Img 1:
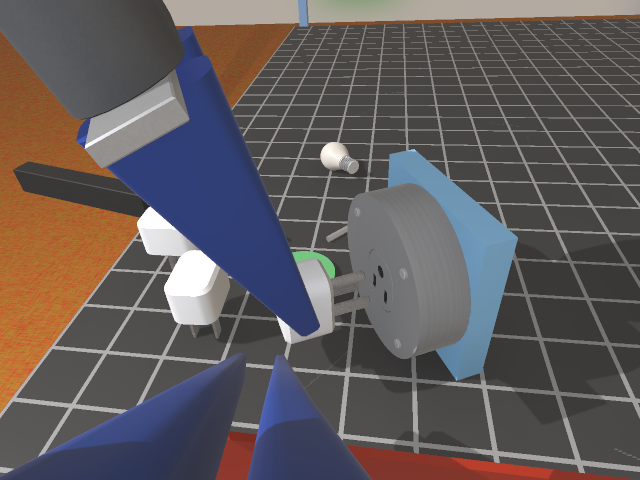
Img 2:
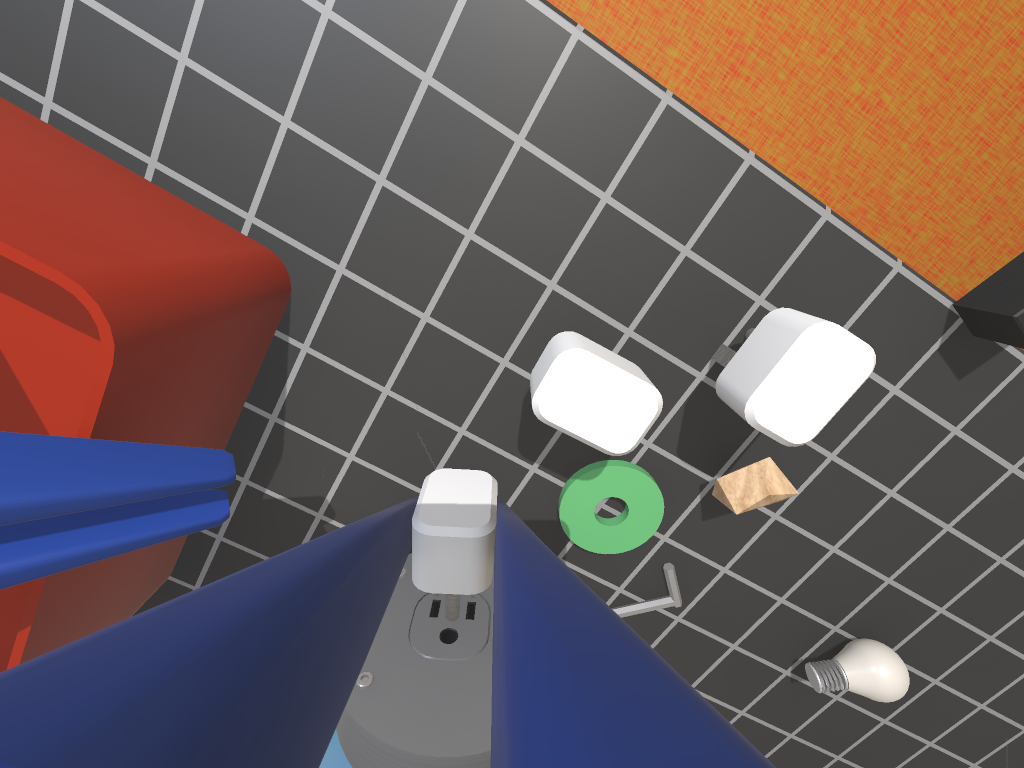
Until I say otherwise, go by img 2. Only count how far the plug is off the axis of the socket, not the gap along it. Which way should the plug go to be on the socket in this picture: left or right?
left
